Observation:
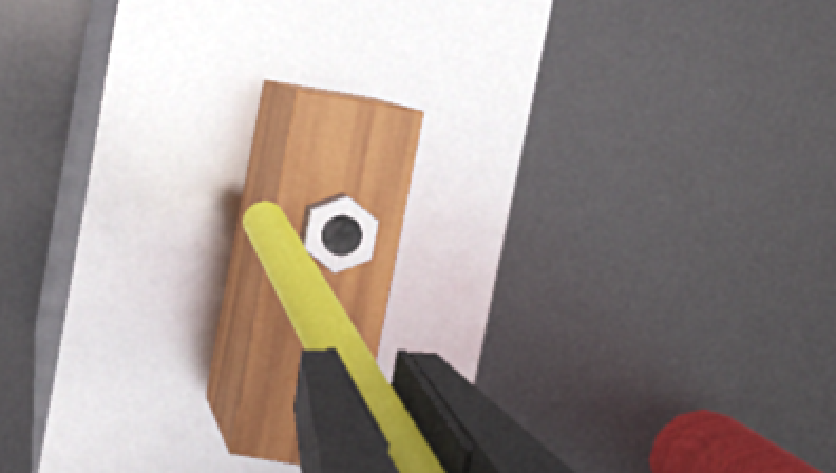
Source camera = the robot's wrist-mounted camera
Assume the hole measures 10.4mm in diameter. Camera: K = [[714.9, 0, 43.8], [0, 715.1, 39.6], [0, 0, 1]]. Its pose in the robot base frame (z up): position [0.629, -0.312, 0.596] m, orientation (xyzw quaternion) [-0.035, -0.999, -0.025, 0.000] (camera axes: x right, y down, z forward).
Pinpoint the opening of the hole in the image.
(341, 235)

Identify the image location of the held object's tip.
(263, 220)

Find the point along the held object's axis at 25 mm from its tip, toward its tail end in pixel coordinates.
(297, 281)

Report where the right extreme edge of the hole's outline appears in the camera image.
(362, 235)

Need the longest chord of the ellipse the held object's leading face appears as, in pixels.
41

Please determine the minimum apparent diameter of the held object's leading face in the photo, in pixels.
36

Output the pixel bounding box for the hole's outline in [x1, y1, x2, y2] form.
[320, 214, 362, 256]

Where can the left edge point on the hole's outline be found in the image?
(320, 235)

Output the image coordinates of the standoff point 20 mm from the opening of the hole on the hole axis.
(380, 265)

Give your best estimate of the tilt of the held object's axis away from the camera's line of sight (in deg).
33.2

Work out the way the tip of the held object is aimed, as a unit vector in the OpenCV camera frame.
[0.01, -0.27, 0.96]

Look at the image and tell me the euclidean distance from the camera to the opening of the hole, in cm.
19.5 cm

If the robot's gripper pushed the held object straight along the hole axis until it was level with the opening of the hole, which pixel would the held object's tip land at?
(262, 218)

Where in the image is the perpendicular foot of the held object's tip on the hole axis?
(343, 237)

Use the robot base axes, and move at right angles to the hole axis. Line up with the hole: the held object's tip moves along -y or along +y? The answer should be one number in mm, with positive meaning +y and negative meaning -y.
5.5

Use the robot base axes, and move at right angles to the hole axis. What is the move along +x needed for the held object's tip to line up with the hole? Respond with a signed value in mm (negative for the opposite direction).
-19.2

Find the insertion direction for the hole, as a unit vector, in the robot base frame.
[0.00, 0.00, -1.00]

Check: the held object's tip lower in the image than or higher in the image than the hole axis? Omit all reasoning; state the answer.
Higher

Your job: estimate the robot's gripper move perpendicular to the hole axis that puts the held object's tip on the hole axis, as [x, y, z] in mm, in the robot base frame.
[-19.2, 5.5, 0.0]

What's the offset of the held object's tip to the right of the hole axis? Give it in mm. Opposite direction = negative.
-19.5

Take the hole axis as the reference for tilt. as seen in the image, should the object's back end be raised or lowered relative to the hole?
it should be raised.

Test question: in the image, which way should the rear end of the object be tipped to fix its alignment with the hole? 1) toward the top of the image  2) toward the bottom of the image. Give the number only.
1
